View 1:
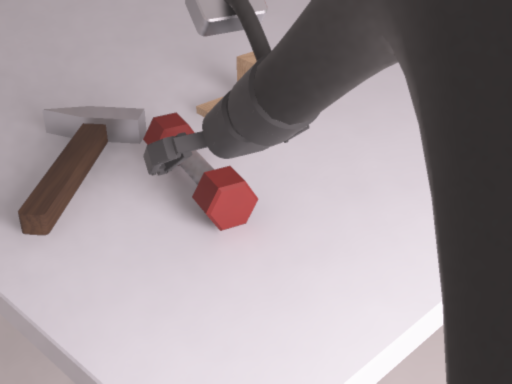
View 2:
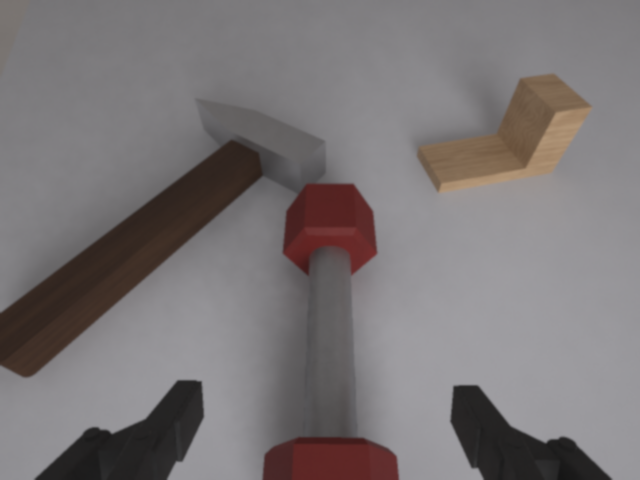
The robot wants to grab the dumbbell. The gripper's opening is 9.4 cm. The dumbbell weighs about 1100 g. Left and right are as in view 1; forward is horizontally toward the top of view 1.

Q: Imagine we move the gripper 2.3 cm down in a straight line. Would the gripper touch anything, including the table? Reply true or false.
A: false
